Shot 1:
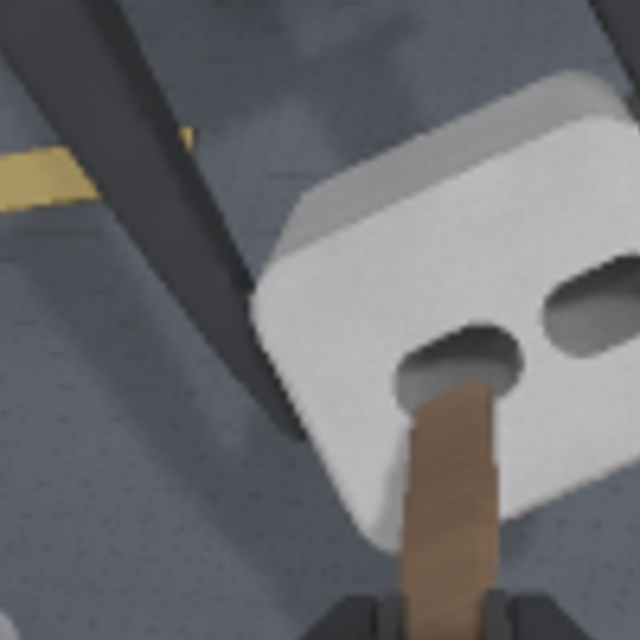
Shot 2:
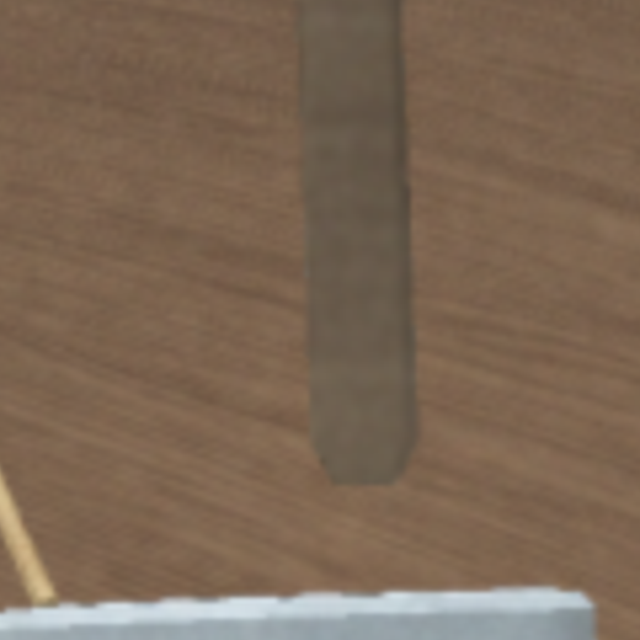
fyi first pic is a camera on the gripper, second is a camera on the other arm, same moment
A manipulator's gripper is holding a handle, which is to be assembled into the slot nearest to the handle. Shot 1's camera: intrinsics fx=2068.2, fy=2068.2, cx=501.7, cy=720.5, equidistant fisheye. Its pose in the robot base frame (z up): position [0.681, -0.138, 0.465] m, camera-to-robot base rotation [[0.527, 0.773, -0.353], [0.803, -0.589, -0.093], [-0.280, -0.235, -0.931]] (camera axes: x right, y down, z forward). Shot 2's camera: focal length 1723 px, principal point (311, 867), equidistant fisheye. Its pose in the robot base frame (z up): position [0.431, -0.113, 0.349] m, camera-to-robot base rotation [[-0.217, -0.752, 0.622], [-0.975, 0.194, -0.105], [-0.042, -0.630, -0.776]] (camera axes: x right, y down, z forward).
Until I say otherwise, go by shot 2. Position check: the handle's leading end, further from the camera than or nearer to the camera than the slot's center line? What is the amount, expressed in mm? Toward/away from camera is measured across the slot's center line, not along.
0.1 mm further
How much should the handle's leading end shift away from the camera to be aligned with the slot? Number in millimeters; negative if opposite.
-0.1
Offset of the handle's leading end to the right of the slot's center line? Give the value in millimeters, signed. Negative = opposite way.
0.6
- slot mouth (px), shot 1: (458, 373)
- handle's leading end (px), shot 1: (453, 398)
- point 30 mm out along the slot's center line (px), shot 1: (457, 439)
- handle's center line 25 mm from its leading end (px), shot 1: (451, 457)
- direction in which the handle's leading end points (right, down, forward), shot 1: [-0.02, -0.41, 0.91]
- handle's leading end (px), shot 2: (366, 484)
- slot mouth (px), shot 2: (363, 595)
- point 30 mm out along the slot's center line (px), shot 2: (353, 290)
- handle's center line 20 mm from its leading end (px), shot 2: (359, 282)
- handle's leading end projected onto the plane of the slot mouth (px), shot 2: (369, 595)
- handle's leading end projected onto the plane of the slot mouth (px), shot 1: (453, 376)
